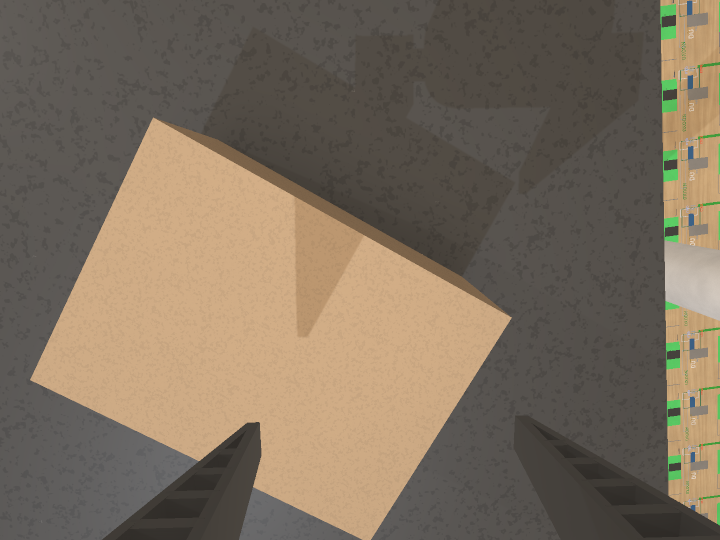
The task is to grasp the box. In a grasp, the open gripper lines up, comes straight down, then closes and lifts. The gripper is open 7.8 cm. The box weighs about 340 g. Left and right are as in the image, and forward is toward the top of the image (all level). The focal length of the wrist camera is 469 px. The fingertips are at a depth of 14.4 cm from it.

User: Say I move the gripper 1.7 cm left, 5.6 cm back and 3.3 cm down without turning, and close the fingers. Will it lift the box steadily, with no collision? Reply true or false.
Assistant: false

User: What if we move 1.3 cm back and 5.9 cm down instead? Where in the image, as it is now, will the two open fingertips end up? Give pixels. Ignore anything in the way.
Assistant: [287, 393] and [466, 389]

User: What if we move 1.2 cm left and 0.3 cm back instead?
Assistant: [223, 446] and [476, 439]

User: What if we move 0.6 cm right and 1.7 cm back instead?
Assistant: [280, 487] and [528, 480]

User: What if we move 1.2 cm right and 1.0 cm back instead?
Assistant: [301, 468] and [551, 461]
